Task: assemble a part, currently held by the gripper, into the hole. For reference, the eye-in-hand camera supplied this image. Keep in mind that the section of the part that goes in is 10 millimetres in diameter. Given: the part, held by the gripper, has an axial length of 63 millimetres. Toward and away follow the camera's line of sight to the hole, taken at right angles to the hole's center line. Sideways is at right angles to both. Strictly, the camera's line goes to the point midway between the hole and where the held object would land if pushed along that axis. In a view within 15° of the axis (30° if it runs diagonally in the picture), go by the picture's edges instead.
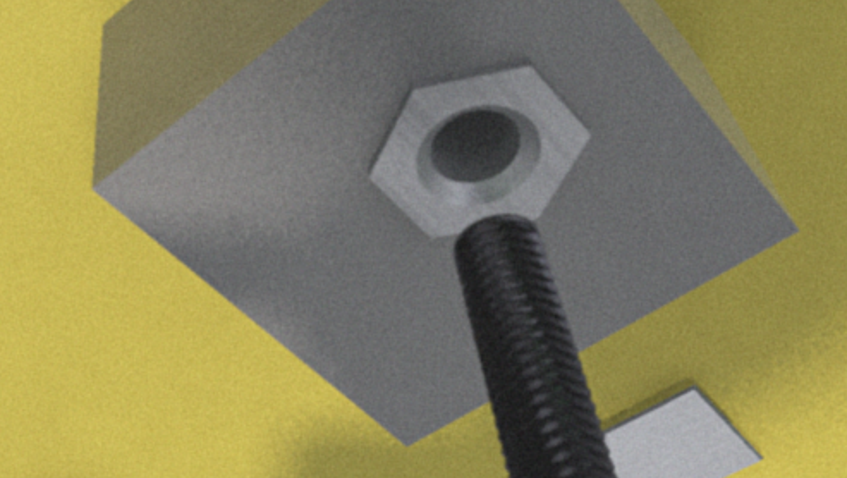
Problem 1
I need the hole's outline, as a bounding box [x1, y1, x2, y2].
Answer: [432, 119, 524, 192]
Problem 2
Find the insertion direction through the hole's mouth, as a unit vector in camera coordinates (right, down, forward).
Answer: [0.03, -0.69, 0.72]
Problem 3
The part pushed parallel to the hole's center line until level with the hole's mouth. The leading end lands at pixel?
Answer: (471, 161)
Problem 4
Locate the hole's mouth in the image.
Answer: (478, 156)
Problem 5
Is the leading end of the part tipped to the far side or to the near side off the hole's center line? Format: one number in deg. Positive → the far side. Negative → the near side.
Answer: -6
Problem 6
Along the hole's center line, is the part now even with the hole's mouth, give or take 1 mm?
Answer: no
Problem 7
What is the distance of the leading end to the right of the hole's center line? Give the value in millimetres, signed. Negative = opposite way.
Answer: -1
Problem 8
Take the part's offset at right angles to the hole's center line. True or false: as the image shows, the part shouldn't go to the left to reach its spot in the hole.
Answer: True
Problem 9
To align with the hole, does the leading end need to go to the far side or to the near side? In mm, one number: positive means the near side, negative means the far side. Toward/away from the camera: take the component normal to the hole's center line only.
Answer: 0
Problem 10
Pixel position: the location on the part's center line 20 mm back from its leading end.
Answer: (534, 380)
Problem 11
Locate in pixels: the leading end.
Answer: (495, 242)
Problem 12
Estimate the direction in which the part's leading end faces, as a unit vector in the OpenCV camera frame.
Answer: [0.00, -0.76, 0.65]
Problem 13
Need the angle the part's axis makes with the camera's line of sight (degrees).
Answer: 47°
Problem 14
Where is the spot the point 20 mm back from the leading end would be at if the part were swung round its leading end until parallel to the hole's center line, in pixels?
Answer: (533, 368)
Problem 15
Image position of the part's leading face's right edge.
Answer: (538, 230)
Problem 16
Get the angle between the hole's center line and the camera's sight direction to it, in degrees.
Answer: 38°
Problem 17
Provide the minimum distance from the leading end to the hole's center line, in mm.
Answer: 1 mm
